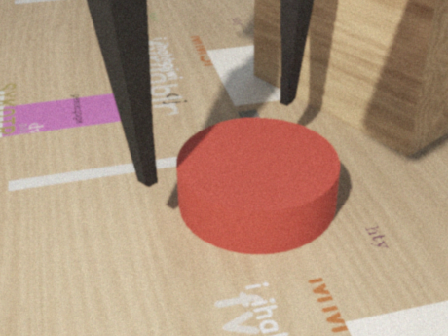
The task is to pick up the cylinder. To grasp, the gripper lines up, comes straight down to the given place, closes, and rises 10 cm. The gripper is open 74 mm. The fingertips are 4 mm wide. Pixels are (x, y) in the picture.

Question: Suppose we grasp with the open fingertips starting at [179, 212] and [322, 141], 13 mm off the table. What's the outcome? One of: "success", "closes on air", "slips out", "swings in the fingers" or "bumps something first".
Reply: success
